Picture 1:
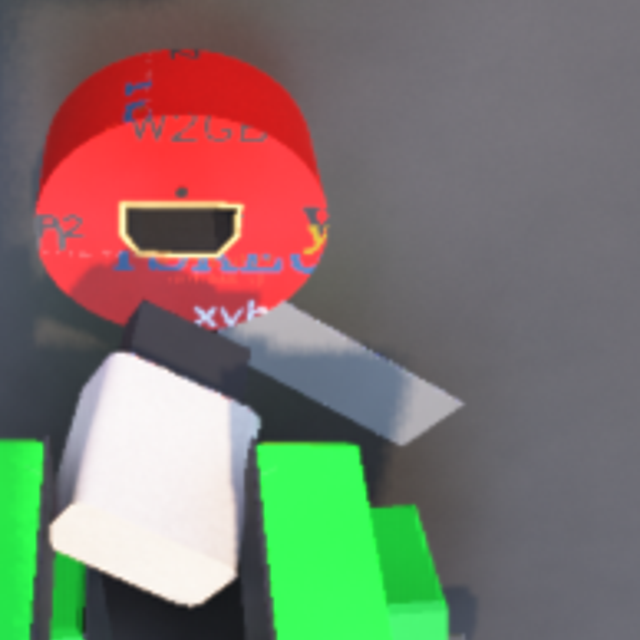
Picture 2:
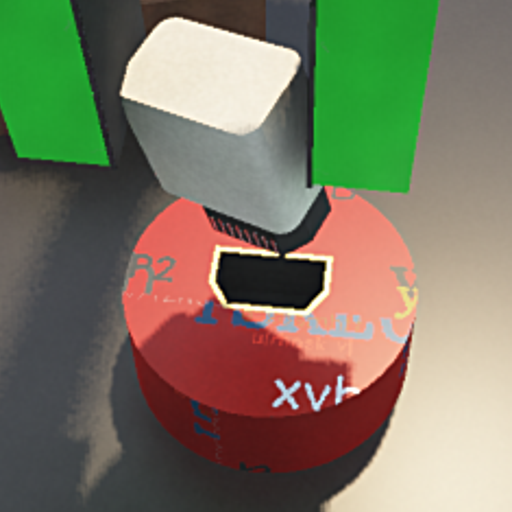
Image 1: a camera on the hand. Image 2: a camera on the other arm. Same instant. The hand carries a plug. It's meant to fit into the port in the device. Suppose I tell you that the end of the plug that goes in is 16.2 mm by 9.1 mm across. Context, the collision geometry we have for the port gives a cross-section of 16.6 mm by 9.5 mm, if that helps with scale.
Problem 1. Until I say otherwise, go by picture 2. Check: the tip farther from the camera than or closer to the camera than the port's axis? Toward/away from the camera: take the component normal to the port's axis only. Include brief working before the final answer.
Picture 2: tip at [265, 218], port at [269, 281]
Picture 1: tip at [183, 339], port at [179, 230]
Let g be the gap along the axis, d the offset away from picture 2's camera, and s the offset to the right in picture 2
s ≈ -0.4 mm
In picture 2 it looks 8.5 mm out along the axis: 0.57 g + 0.82 d = 8.5
In picture 1 it looks 14.7 mm out along the axis: 0.68 g - 0.73 d - 0.06 s = 14.7
Solving: g = 18.7 mm, d = -2.7 mm
=> closer
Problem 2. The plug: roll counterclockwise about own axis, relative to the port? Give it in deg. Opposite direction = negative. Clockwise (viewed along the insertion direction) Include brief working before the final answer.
Across its tip, its midline runs from [248, 244] to [281, 192]
Matched to the port, that would run from [261, 246] to [268, 190]
So it's rolled about 24° clockwise
=> -24
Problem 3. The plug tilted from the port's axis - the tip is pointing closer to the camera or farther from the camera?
farther
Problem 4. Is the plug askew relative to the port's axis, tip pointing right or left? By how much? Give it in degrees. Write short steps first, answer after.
Tip at [265, 218]
30 mm back along its center line: [206, 73]
If it were straight, that would be at [260, 57]
The difference has a component of 55.0 px left
At about 8.64 px/mm, that's 55.0 / 8.64 = 6.4 mm
Its tail end leans asin(6.4 / 30) = 12° that way, so its tip points right
=> 12 degrees right
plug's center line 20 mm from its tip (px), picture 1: [154, 474]
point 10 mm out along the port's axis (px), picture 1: [182, 278]
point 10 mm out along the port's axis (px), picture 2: [268, 240]
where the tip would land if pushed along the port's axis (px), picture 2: [267, 296]
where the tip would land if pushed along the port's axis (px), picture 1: [179, 243]
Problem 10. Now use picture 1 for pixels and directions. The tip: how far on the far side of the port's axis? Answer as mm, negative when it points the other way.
2.7
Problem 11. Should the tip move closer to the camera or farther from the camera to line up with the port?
closer
